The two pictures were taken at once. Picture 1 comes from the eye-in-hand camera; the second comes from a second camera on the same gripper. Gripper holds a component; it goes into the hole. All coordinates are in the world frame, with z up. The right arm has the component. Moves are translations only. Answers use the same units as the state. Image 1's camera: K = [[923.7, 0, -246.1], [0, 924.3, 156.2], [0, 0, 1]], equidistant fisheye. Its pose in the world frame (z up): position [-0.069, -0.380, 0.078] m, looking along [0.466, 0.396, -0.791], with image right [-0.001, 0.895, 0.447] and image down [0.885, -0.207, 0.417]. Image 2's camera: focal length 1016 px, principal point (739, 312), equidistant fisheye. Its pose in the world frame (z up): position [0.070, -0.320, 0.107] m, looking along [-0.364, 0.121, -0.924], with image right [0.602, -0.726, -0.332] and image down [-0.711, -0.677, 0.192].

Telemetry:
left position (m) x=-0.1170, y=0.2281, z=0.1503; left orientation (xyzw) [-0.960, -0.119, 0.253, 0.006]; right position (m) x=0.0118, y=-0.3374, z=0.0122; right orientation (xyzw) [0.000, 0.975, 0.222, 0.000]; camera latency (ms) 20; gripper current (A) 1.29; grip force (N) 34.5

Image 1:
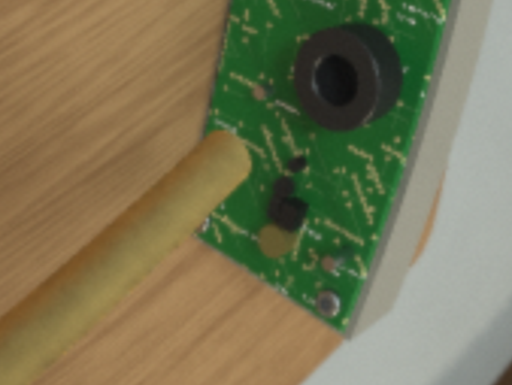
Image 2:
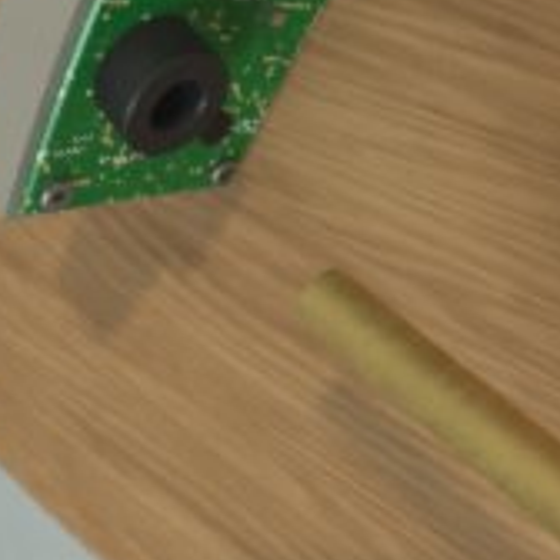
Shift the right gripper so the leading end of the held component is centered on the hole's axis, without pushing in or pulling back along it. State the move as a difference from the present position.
x=-0.0027, y=0.0000, z=-0.0064
